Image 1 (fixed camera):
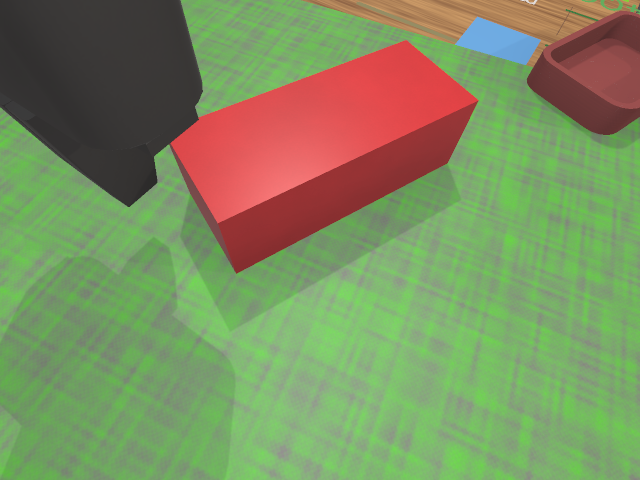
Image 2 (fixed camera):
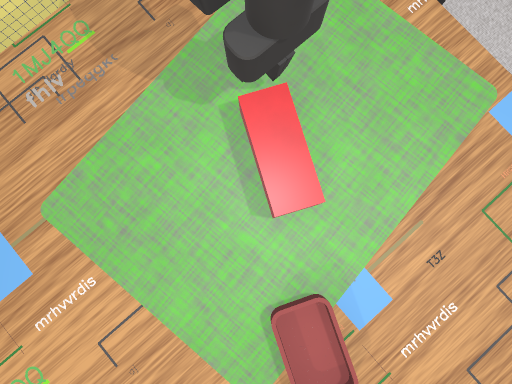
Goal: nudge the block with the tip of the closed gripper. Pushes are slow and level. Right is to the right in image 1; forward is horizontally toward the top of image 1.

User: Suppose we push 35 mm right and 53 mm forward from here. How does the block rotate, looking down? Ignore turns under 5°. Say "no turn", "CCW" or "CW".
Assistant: CW
